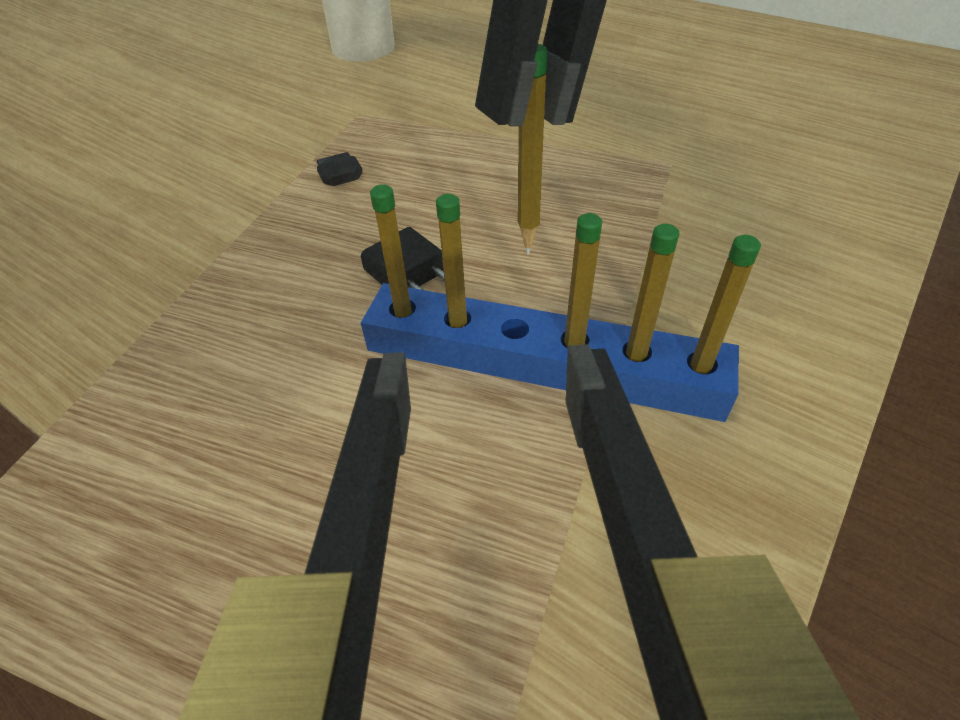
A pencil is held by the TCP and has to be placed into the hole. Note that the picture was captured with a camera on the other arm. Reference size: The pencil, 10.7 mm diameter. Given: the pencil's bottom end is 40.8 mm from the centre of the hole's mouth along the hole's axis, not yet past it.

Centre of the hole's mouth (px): [515, 328]
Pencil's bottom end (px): [527, 254]
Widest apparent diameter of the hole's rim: 28 px
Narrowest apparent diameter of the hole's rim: 20 px
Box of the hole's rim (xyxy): [501, 318, 529, 339]
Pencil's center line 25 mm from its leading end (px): [528, 210]
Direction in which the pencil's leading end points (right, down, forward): [0.04, 0.68, 0.73]
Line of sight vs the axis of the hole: 44°
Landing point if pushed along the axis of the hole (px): [525, 312]
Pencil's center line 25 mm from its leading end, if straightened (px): [529, 211]

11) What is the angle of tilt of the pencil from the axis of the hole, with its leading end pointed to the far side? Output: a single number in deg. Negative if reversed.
-2

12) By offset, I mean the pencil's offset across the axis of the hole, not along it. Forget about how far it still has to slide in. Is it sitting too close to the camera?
No

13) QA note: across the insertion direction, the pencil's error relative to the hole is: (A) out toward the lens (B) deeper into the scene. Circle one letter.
B
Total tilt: 2°
